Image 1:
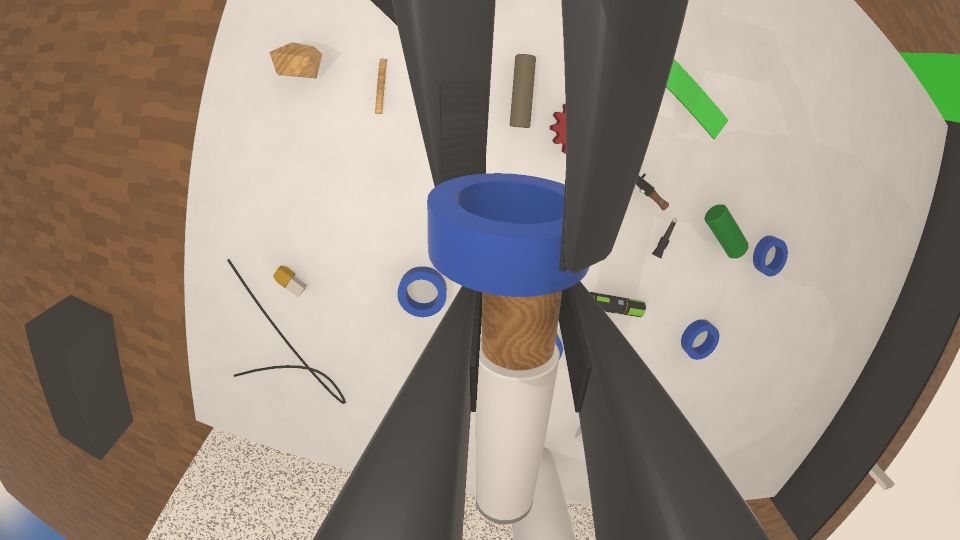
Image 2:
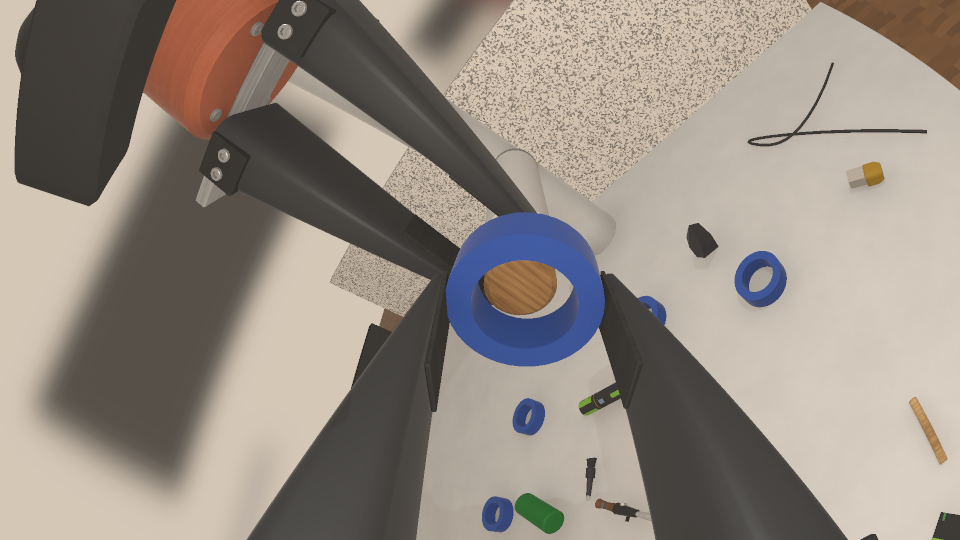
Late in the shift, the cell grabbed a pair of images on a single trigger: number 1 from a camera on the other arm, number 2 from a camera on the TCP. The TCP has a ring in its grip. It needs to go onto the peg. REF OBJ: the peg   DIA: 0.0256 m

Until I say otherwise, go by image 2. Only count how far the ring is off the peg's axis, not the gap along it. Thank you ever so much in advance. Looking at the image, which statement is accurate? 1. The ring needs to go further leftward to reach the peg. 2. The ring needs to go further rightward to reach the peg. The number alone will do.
1
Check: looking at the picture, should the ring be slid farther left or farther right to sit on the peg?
Farther left
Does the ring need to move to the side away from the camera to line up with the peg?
Yes
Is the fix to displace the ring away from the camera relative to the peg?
Yes
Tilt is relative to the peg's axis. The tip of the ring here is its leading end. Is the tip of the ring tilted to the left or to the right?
The tip is tilted to the right.
